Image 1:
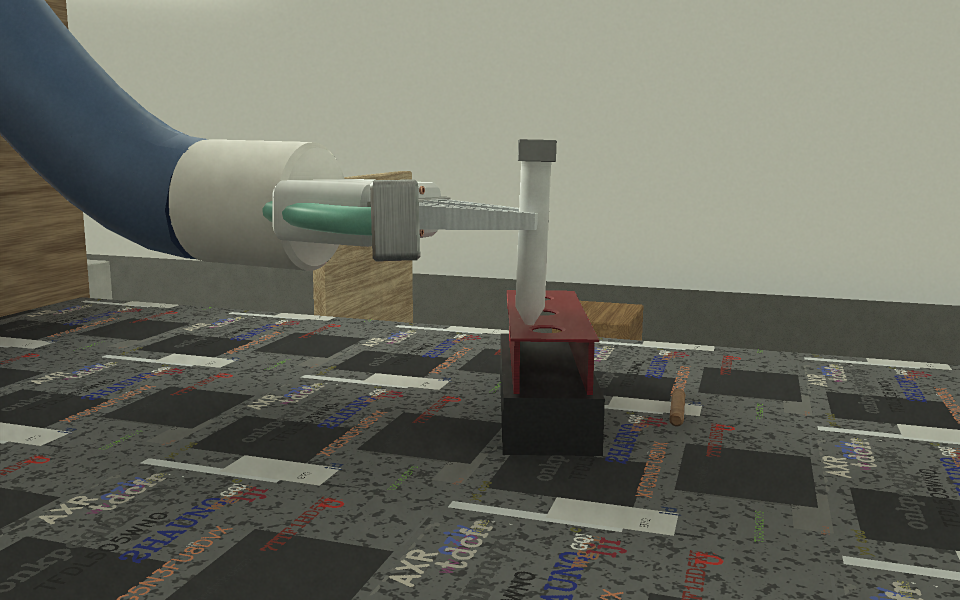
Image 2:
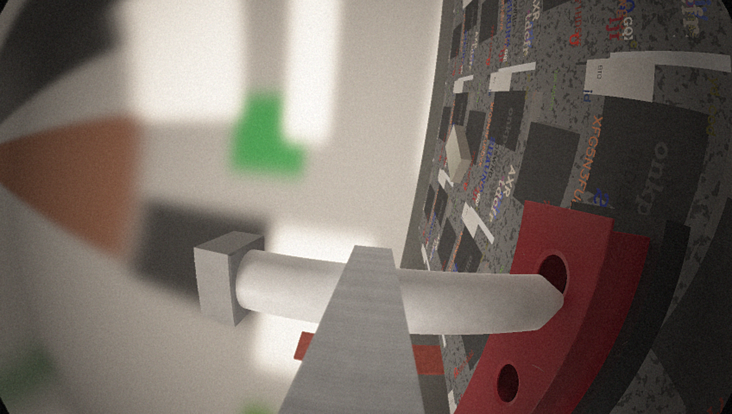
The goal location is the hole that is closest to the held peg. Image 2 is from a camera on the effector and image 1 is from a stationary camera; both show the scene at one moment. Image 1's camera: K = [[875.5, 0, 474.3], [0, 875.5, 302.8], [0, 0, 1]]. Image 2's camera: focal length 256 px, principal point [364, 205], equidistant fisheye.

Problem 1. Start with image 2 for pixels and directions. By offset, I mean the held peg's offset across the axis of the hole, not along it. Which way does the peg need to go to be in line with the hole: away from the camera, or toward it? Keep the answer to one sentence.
It needs to go away from the camera.

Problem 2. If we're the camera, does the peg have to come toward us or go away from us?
away from us

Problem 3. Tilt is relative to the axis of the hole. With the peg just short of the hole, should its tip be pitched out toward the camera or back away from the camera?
Back away from the camera

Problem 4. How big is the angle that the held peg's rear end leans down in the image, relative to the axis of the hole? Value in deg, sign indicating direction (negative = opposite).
1.1
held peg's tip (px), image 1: [529, 324]
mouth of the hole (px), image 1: [547, 328]
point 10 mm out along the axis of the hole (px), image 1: [547, 310]
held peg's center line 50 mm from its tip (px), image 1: [533, 231]
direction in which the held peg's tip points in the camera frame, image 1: [-0.03, 0.99, 0.16]
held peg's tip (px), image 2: [558, 300]
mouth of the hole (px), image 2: [549, 279]
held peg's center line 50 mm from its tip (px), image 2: [392, 300]
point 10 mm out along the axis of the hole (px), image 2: [525, 278]
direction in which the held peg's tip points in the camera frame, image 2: [0.99, 0.10, -0.05]
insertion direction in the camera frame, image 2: [0.99, 0.13, -0.02]
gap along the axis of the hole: 2 mm
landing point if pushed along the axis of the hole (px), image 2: [562, 300]
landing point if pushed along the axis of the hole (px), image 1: [529, 327]

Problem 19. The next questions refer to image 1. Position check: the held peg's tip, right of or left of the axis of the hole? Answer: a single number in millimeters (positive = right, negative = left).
-10

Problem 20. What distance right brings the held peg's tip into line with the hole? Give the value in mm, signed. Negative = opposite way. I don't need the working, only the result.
10

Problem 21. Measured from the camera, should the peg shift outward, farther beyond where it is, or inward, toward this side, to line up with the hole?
Inward

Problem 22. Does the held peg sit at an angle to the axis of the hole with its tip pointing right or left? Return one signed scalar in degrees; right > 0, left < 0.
-1.3

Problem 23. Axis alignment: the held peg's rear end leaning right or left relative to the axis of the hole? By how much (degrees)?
right, 1.3 deg
